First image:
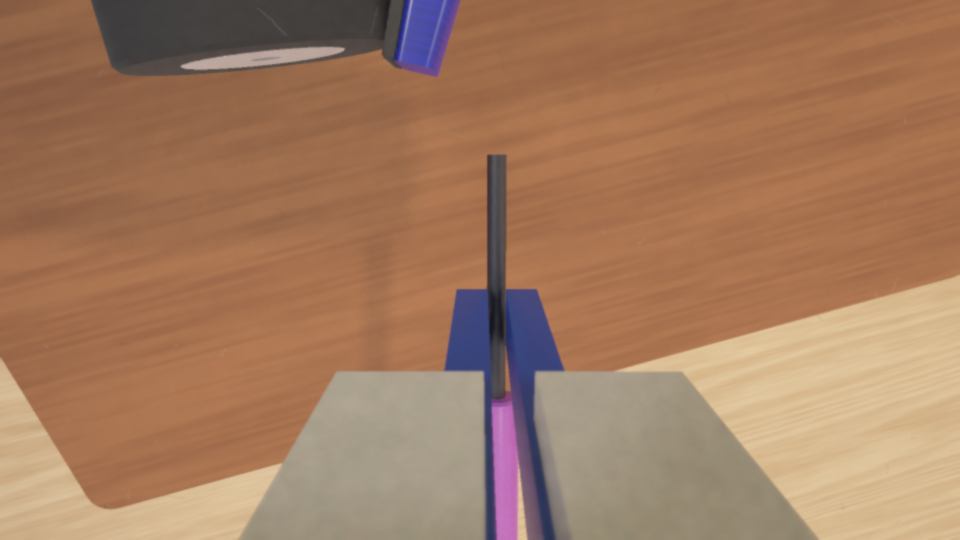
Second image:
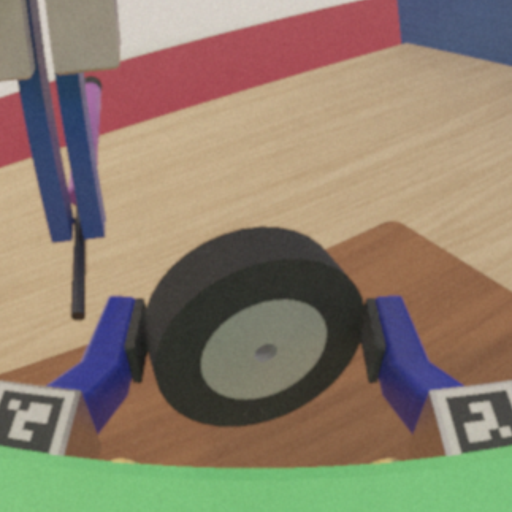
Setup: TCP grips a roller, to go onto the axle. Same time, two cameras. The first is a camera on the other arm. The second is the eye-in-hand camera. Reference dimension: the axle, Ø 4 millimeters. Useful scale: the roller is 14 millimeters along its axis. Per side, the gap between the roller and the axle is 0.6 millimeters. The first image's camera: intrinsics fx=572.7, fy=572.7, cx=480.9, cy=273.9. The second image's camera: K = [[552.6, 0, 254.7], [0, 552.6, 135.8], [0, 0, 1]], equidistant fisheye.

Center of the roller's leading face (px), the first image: (266, 58)
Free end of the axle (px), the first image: (496, 155)
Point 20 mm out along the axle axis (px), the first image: (497, 52)
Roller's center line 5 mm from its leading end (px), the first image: (259, 28)
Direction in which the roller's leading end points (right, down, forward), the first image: [0.12, 0.94, 0.31]
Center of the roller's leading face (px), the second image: (244, 314)
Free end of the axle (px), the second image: (78, 316)
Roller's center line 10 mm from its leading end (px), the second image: (259, 341)
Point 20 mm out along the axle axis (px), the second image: (78, 380)
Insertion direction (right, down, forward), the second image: [-0.21, -0.53, 0.82]
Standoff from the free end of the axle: 16 mm
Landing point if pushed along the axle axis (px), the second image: (232, 266)
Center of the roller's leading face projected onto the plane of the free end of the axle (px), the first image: (270, 149)
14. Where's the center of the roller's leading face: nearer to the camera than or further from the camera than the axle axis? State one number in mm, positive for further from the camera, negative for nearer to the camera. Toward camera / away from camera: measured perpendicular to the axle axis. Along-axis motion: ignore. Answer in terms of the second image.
-14
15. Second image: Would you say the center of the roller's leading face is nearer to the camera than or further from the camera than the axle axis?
Nearer
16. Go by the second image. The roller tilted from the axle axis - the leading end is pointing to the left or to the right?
Left
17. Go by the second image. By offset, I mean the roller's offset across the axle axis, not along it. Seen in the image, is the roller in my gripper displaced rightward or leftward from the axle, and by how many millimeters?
Rightward, 41 mm
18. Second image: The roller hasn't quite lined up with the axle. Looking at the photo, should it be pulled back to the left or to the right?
It should be pulled back to the left.
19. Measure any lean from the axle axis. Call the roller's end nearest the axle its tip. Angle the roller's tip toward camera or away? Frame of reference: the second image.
toward
